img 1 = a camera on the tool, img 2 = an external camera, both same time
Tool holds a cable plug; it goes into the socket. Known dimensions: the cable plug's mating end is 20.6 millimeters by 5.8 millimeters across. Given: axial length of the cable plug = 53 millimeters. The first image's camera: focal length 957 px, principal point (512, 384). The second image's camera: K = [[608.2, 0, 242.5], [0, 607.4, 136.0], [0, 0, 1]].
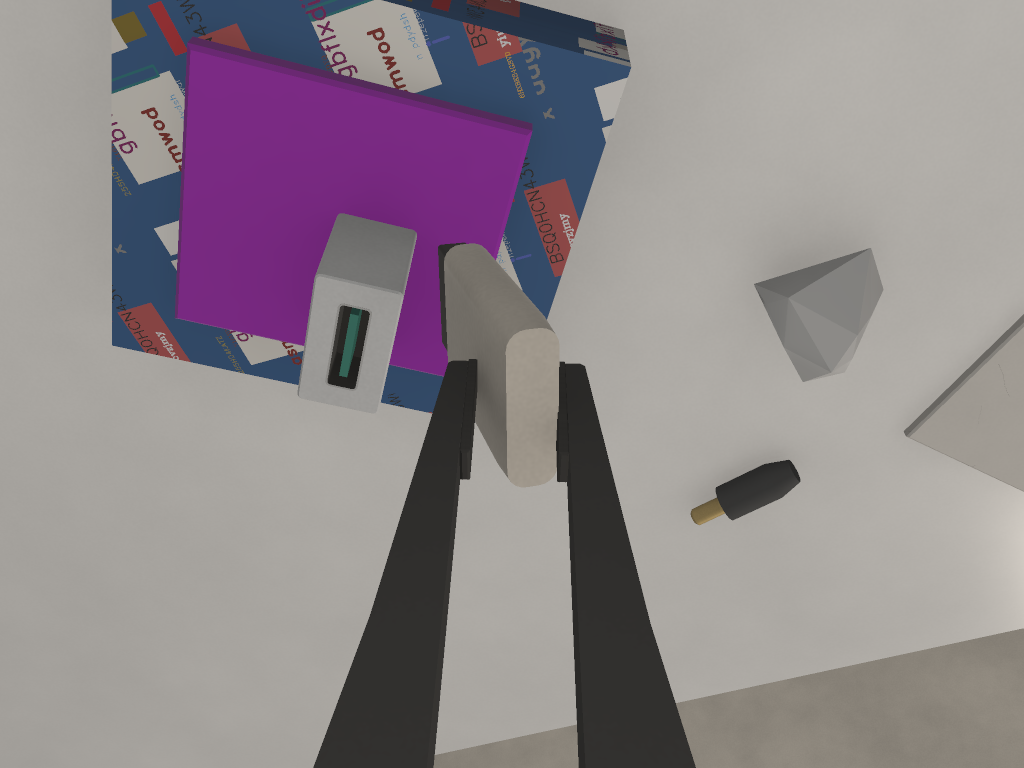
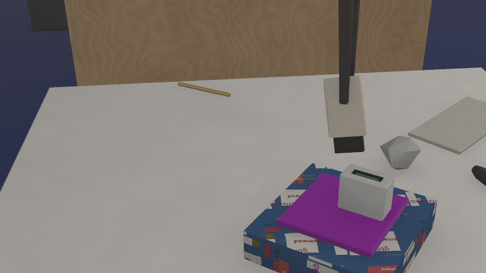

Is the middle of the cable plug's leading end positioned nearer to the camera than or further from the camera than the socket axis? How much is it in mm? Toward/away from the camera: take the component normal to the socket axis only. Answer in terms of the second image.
further, 24.6 mm

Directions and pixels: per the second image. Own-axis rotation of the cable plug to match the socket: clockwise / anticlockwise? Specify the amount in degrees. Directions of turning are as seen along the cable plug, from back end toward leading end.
clockwise, 13°

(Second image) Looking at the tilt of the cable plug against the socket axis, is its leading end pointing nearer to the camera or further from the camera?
nearer

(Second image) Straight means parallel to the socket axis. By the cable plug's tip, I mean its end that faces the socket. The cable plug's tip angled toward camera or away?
toward

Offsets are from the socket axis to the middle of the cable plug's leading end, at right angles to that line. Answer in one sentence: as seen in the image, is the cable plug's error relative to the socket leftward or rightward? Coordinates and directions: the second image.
Its error is leftward.

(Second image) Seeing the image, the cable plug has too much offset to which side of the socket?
The left

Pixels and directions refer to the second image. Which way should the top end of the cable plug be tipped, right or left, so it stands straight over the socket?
It should be tipped right.

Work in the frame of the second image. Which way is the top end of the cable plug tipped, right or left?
It's tipped left.
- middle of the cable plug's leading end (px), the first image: (454, 293)
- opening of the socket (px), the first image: (348, 348)
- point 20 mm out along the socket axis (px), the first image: (331, 408)
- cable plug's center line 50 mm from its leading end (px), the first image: (526, 401)
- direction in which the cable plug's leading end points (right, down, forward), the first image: [-0.27, -0.41, 0.87]
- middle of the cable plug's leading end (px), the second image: (349, 151)
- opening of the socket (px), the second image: (367, 175)
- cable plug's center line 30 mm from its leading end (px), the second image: (345, 110)
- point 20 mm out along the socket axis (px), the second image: (369, 149)
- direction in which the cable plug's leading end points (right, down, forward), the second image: [0.12, 0.98, 0.14]
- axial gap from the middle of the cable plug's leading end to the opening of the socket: 3.0 mm
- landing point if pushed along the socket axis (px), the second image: (349, 155)
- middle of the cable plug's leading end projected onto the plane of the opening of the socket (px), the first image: (455, 285)

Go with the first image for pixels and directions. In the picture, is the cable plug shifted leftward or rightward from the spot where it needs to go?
It's shifted rightward.

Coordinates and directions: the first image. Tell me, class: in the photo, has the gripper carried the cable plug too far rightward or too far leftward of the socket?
It has carried it too far rightward.
